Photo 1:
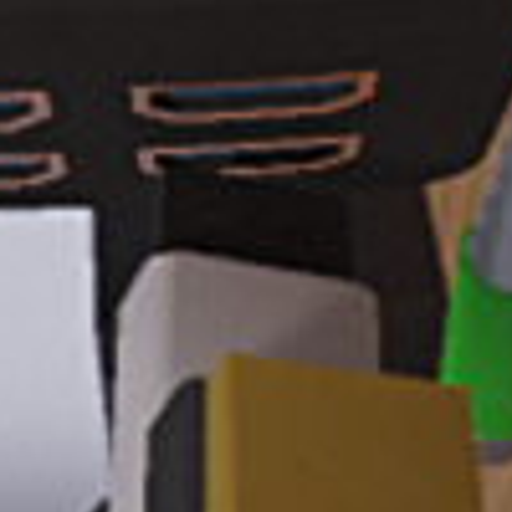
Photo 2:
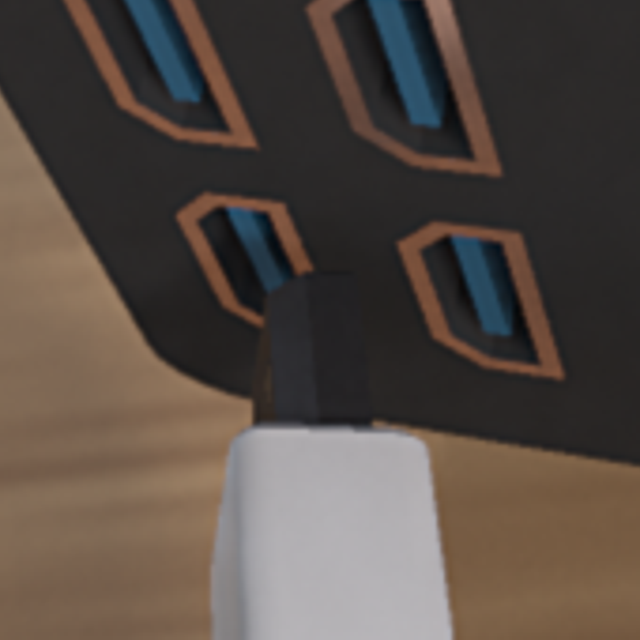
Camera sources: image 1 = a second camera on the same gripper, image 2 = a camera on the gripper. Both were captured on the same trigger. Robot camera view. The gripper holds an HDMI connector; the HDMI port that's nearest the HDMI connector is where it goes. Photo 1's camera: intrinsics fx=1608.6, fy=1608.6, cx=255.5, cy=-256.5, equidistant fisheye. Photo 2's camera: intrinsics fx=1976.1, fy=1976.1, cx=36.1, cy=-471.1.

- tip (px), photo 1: (248, 195)
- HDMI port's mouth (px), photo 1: (248, 158)
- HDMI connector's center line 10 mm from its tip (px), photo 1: (247, 312)
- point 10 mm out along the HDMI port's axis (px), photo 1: (259, 285)
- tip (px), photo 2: (299, 342)
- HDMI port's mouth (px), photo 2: (257, 268)
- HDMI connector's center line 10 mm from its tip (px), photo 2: (315, 524)
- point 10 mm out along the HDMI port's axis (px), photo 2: (217, 444)
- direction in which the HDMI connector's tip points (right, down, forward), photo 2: [0.03, -0.59, 0.80]
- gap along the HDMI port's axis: 4 mm
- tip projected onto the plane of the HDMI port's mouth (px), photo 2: (313, 273)
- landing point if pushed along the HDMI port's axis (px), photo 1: (244, 143)
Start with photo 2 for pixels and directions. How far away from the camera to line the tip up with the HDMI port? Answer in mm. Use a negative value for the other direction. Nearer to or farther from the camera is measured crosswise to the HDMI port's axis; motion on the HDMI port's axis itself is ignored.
2
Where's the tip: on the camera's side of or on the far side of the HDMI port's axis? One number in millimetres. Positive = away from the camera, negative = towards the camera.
-2
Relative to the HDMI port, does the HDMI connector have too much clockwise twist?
Yes.
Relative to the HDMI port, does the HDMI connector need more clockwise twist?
No.
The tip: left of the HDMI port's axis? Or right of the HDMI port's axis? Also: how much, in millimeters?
3 mm right
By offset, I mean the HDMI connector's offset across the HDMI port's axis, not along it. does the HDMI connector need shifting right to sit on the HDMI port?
no
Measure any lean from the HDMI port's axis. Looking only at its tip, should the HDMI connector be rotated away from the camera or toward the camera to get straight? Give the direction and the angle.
Toward the camera, 10°
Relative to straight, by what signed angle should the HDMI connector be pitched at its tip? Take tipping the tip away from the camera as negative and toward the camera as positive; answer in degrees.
+10°
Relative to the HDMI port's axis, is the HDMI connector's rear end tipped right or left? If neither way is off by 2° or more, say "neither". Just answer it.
right
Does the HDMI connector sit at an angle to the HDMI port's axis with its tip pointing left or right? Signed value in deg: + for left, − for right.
15
